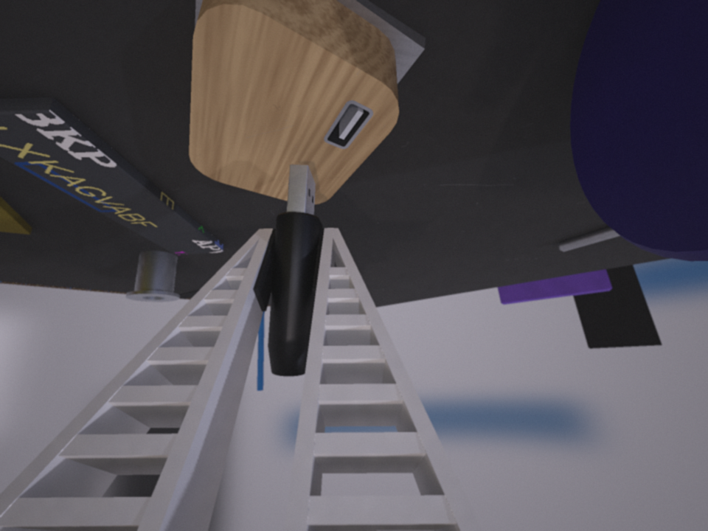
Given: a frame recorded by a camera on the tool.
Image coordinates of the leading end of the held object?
[303, 174]
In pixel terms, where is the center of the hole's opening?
[347, 127]
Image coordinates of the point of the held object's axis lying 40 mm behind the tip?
[294, 331]
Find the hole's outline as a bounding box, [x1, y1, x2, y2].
[326, 102, 370, 147]
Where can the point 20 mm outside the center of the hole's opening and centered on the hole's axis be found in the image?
[346, 198]
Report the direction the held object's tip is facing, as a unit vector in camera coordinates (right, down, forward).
[0.04, -0.99, 0.10]
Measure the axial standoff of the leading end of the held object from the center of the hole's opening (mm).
8.1 mm
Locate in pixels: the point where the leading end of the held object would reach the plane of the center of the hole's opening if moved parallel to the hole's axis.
[305, 149]
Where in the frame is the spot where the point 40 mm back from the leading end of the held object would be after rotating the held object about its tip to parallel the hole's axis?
[292, 332]
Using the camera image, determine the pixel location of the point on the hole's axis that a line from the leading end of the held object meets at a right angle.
[346, 154]
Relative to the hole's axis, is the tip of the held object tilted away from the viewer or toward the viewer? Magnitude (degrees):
Toward, 13 degrees
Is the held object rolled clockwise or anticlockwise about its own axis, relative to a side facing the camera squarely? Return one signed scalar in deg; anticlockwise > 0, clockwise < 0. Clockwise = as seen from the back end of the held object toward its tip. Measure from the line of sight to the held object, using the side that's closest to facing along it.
12
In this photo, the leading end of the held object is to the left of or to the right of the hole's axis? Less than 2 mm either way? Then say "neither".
Left
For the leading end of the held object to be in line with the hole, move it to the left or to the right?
Right
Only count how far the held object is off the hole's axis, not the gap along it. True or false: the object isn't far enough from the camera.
False
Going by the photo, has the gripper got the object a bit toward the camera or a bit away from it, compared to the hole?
A bit away from the camera, 9.0 mm.
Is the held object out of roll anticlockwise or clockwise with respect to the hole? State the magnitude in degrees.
Anticlockwise, 30 degrees
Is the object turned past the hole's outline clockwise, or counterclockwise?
counterclockwise
